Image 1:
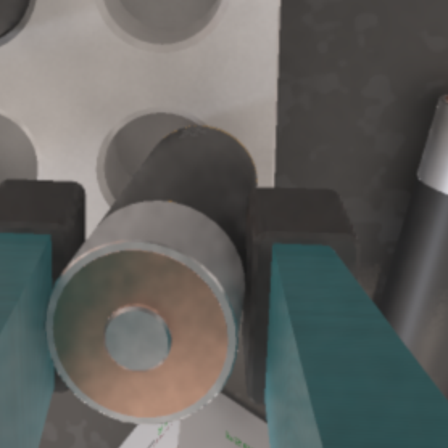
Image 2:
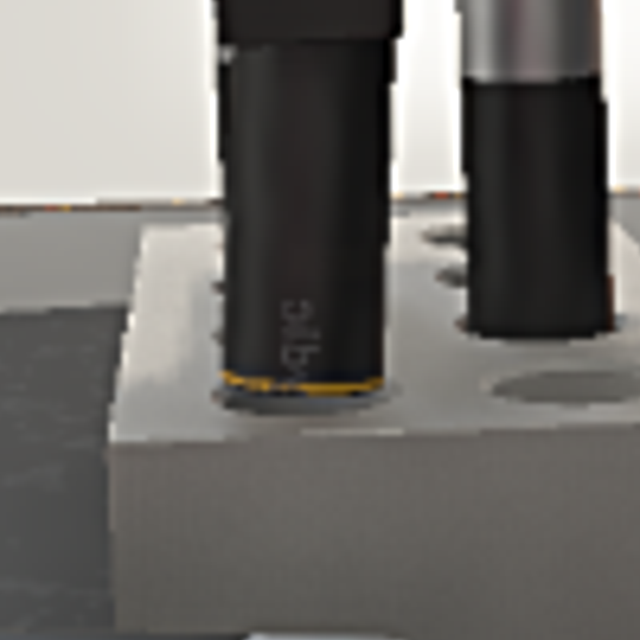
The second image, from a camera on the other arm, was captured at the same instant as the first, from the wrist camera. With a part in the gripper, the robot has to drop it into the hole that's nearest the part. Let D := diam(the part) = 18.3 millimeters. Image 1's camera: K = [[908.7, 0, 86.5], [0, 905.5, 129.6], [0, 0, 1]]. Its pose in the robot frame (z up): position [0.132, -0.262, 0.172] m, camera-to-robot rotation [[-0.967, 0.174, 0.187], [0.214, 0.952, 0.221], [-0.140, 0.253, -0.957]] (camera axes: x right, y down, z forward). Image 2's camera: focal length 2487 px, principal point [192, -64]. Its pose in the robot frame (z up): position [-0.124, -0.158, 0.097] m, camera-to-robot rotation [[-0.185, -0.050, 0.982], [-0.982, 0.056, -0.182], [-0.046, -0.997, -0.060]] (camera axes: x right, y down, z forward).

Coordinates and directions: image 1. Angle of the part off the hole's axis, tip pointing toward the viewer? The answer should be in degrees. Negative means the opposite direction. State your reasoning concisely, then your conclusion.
If it were straight, the part would be seen about 18° from end-on
It's seen about 14° from end-on
Its tail end leans 18 - 14 = 4° toward the viewer, so its tip points away from the viewer
Answer: -4
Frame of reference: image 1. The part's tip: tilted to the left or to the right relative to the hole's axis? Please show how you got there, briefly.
Tip at [200, 180]
50 mm back along its center line: [159, 282]
If it were straight, that would be at [191, 319]
The difference has a component of 36.2 px to the left
At about 9.24 px/mm, that's 36.2 / 9.24 = 3.9 mm
Its tail end leans asin(3.9 / 50) = 4° that way, so its tip points to the right
Answer: Right
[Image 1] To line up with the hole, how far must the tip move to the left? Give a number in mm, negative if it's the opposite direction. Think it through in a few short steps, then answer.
Tip at [200, 180], hole at [161, 171]
Gap along the axis ≈ 2.5 mm
Pushed straight in, it lands at [200, 175]
Its miss has a component of 39.3 px to the right
Scale that way ≈ 6.1 px/mm
Offset = 39.3 / 6.1 = 6.4 mm
Answer: 6.4
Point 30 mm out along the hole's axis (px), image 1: [147, 237]
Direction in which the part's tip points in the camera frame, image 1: [0.21, -0.17, 0.96]
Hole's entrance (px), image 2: [305, 392]
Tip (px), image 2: [301, 384]
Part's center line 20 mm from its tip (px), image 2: [308, 205]
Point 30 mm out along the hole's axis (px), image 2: [294, 131]
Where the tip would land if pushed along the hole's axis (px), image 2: [302, 406]
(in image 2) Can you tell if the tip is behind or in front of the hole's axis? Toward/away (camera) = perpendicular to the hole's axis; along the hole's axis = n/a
In front
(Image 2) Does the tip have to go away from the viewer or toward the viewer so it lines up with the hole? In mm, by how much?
Away, 6.4 mm
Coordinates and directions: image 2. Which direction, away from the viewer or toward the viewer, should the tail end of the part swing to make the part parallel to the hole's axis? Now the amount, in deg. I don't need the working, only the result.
Toward, 4°
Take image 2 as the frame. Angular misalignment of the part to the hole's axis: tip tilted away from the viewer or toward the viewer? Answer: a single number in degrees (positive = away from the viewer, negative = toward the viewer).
-4
